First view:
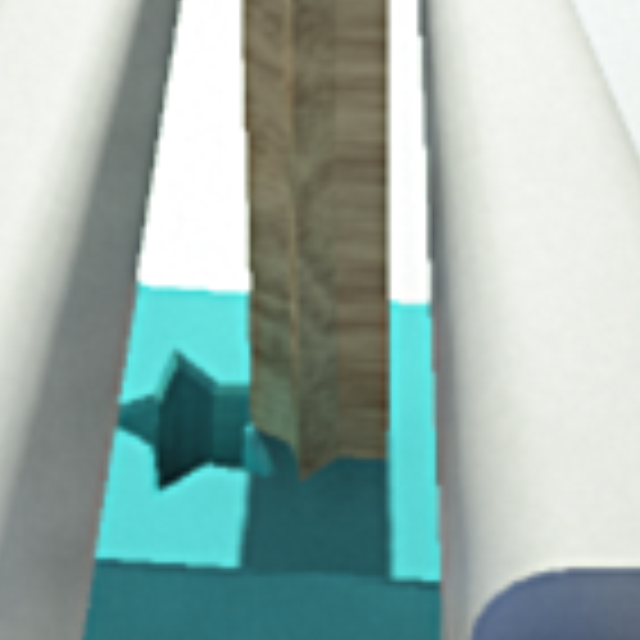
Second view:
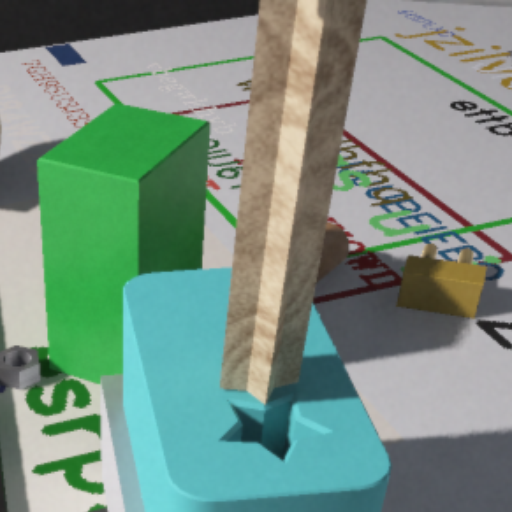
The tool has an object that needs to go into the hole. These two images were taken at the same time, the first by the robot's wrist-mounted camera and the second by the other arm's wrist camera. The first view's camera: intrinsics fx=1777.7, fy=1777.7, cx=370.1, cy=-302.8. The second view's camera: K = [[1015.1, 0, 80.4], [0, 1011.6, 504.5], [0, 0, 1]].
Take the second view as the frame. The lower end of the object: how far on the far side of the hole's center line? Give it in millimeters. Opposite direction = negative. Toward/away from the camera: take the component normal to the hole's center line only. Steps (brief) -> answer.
The second view: leading end at [256, 376], hole at [271, 424]
The first view: leading end at [327, 425], hole at [196, 421]
Let g be the gap along the axis, d the offset away from the second view's camera, and s the offset to the right in the second view
s ≈ -4.0 mm
In the second view it looks 9.0 mm out along the axis: 0.79 g + 0.61 d + 0.01 s = 9.0
In the first view it looks 14.1 mm across the axis (right is positive): 0.95 d - 0.33 s = 14.1
Solving: g = 1.1 mm, d = 13.5 mm
Answer: 13.5
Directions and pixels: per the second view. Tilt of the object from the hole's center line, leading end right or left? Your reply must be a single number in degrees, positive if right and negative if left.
-1
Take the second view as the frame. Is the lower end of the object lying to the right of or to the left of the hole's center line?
left
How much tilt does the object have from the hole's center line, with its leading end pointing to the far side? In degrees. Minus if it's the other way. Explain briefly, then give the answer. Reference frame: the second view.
Leading end at [256, 376]
50 mm back along its center line: [288, 140]
If it were straight, that would be at [283, 128]
The difference has a component of 11.0 px to the near side
At about 2.53 px/mm, that's 11.0 / 2.53 = 4.3 mm
Its tail end leans asin(4.3 / 50) = 5° that way, so its leading end points to the far side
Answer: 5
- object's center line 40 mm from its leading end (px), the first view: [323, 114]
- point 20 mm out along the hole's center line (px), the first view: [206, 273]
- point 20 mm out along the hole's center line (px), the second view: [282, 334]
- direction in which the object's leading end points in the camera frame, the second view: [0.02, 0.67, 0.74]
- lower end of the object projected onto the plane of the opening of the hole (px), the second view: [255, 380]
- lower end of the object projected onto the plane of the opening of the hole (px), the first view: [326, 431]
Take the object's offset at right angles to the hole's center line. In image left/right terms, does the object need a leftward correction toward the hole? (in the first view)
Yes
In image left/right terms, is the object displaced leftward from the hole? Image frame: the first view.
No
